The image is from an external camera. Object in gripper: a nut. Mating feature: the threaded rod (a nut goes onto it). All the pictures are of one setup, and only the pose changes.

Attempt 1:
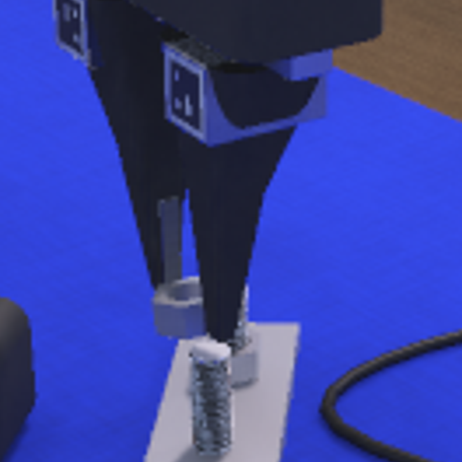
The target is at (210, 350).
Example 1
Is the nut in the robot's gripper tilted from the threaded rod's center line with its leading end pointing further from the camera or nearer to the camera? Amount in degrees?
7 degrees nearer
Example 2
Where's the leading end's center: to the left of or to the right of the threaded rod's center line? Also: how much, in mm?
3.7 mm left
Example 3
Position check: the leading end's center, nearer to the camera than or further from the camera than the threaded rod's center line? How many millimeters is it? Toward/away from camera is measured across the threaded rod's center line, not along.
2.3 mm nearer
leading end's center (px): (193, 324)
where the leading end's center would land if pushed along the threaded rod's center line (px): (194, 355)

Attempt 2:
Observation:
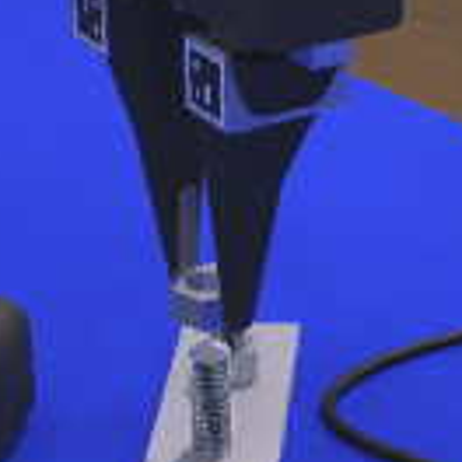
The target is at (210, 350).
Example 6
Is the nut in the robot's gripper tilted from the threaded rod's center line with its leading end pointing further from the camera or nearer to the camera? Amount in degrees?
0 degrees
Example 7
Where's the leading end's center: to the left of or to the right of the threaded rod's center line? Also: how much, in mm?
0.0 mm
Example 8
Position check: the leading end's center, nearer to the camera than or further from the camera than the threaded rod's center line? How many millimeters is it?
0.0 mm
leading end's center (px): (209, 313)
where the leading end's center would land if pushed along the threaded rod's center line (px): (210, 350)

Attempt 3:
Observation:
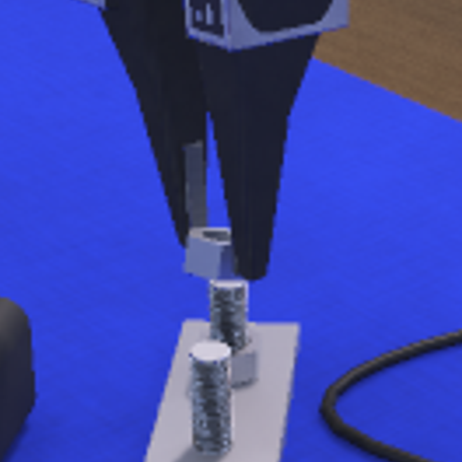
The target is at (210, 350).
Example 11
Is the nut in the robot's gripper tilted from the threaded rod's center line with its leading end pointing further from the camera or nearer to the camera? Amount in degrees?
14 degrees nearer
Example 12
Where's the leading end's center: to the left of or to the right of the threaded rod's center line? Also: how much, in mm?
2.7 mm right
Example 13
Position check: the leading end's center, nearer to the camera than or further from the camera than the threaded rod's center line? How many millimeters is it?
4.9 mm nearer
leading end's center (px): (219, 272)
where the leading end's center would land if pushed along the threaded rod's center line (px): (221, 360)

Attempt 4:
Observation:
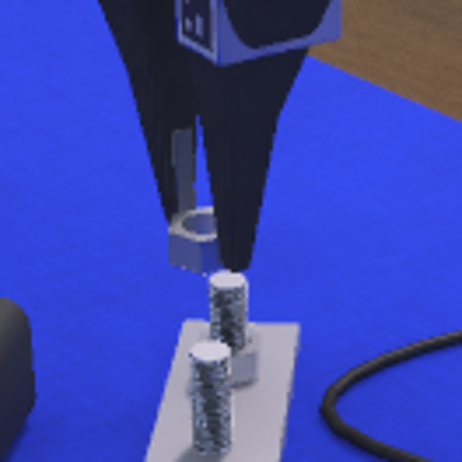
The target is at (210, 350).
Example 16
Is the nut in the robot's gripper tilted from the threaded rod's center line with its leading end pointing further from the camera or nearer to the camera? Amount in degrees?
0 degrees
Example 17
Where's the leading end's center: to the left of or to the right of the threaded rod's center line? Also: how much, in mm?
0.3 mm left
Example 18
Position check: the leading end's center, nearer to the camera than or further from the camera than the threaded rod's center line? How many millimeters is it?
0.2 mm nearer
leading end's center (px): (206, 256)
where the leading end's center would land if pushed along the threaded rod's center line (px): (208, 350)

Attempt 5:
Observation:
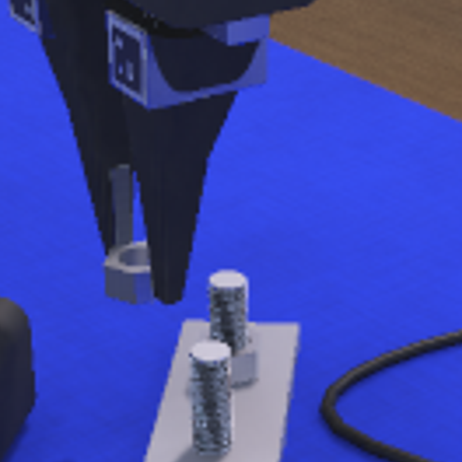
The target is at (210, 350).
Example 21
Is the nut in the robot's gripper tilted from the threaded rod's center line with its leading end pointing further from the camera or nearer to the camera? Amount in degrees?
2 degrees nearer
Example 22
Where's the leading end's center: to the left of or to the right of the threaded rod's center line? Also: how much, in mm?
15.4 mm left
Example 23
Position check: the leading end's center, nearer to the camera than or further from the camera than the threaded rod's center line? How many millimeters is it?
12.6 mm further
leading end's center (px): (142, 288)
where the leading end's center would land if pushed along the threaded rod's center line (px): (144, 326)

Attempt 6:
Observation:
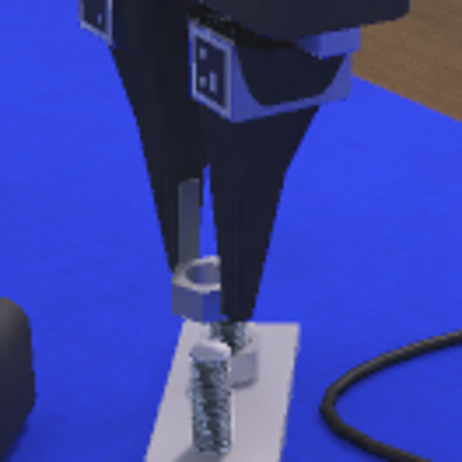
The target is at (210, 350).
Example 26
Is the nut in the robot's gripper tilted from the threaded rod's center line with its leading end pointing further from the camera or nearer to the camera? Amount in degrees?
0 degrees
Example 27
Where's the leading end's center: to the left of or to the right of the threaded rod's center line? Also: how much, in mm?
0.0 mm
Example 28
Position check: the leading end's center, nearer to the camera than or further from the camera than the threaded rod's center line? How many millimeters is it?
0.0 mm
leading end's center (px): (209, 306)
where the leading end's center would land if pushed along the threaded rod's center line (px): (210, 350)

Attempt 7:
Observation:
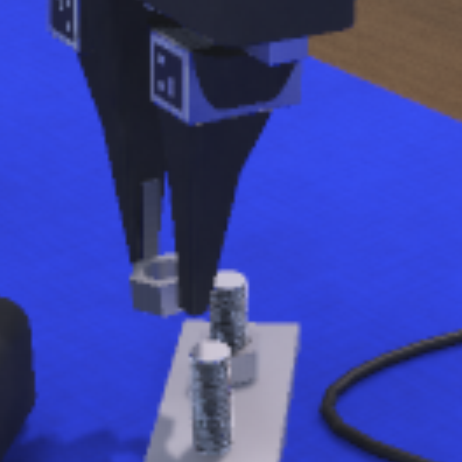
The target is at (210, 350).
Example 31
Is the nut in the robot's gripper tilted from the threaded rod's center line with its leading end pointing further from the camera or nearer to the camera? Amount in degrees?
2 degrees nearer
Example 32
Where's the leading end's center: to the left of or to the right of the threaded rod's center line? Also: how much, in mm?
9.5 mm left
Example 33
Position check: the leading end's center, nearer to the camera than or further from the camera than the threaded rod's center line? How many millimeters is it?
21.6 mm further
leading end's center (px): (168, 300)
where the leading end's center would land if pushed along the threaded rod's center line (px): (169, 307)

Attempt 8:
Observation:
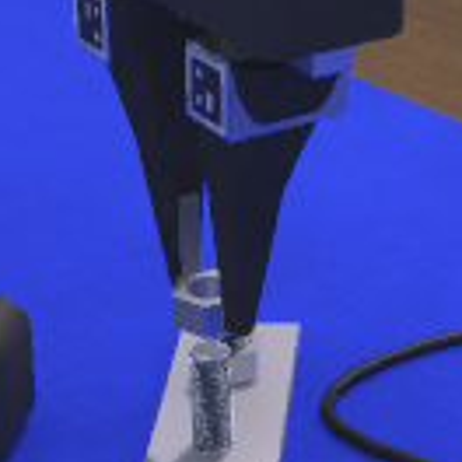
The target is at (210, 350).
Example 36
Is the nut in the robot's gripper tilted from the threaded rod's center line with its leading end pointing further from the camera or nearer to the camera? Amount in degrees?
0 degrees
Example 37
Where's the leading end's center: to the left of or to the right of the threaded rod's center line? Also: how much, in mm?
0.2 mm right
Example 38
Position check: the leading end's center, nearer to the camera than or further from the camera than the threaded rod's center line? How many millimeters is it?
0.1 mm further
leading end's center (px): (210, 319)
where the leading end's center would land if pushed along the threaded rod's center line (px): (211, 349)
